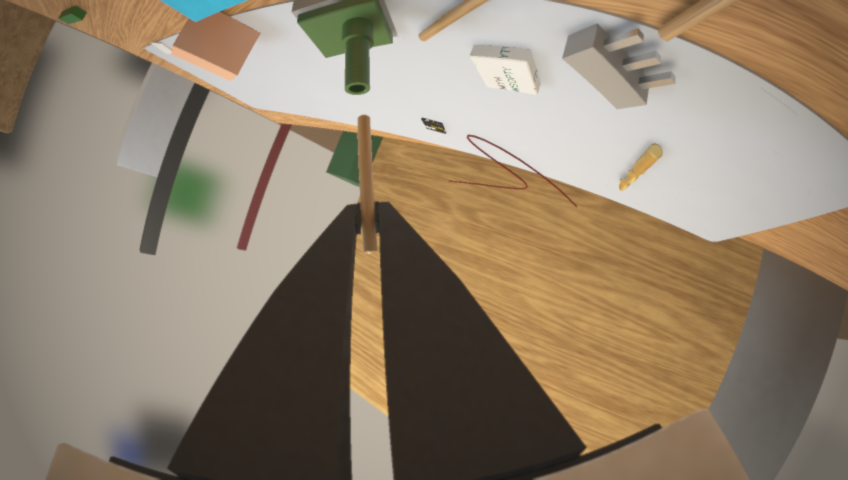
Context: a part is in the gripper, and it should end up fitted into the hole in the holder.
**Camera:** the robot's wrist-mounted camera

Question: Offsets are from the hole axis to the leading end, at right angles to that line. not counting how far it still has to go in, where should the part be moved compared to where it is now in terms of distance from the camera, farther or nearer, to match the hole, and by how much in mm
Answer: farther, 1.6 mm

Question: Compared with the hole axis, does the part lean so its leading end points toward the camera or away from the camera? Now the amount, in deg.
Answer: 0°
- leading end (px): (363, 116)
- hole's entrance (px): (357, 89)
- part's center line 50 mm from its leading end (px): (369, 235)
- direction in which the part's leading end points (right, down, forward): [-0.08, -1.00, 0.05]
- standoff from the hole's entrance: 14.5 mm
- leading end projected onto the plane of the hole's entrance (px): (363, 87)
